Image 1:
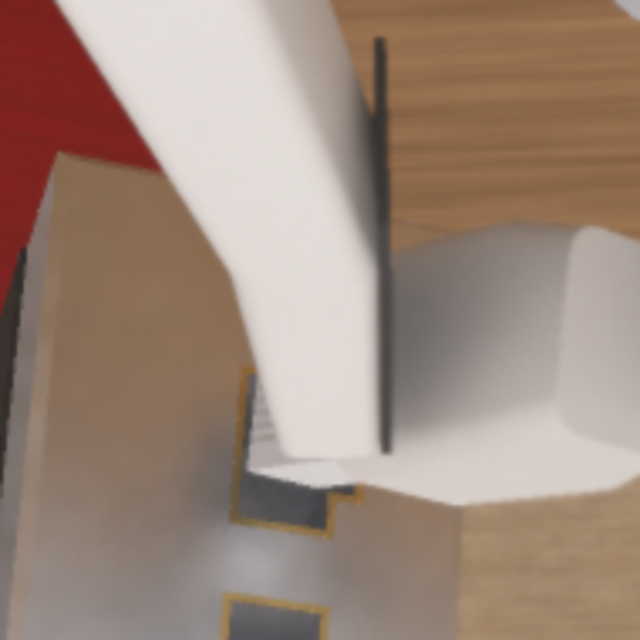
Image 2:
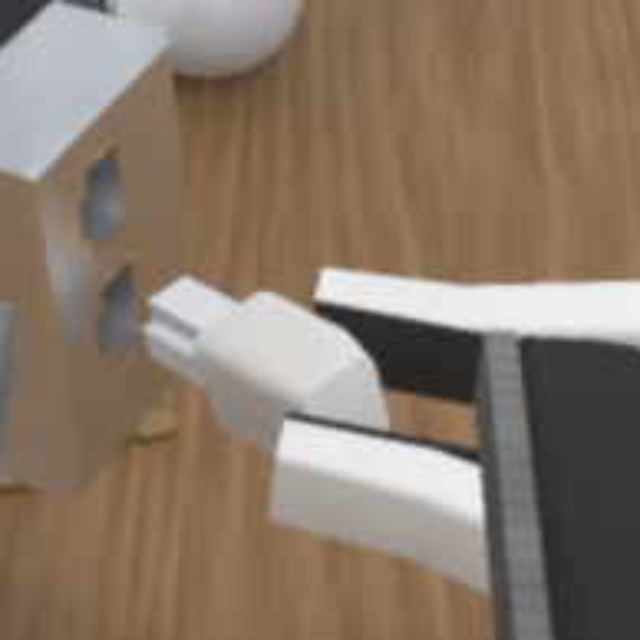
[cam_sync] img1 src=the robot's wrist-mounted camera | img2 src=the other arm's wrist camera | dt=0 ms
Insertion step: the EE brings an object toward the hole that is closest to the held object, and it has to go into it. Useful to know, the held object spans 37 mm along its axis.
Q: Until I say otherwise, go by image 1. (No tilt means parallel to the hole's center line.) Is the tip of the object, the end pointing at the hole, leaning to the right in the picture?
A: No
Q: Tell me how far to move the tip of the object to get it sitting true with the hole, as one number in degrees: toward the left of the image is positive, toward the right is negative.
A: -21.9°
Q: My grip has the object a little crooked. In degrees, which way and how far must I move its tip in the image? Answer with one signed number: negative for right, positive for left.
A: -21.9°
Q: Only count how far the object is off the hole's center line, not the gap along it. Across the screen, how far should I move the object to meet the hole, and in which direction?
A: 1.9 mm to the right
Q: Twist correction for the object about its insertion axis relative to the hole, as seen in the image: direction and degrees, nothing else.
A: clockwise 3.1°
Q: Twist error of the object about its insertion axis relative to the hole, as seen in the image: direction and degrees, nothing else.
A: counterclockwise 3.1°
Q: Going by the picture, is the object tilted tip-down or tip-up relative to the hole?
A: tip-up
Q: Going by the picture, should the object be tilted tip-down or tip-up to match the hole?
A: tip-down
